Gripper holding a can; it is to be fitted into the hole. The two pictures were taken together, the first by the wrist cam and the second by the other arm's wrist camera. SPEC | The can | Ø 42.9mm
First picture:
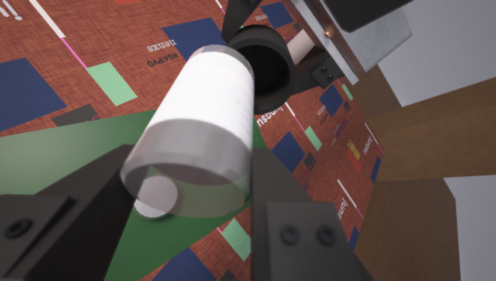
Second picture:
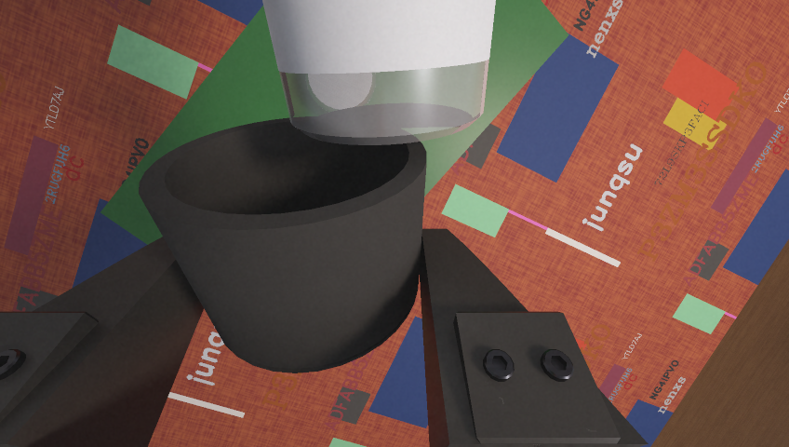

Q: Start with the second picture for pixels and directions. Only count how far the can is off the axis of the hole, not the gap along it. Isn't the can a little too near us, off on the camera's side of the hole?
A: No
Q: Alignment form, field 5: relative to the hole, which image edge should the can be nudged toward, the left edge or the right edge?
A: Left edge
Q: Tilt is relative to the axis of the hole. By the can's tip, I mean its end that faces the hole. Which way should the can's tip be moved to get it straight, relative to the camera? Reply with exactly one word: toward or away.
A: away
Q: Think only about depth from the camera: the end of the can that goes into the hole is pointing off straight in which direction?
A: Toward the camera
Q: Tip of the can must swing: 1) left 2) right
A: 1
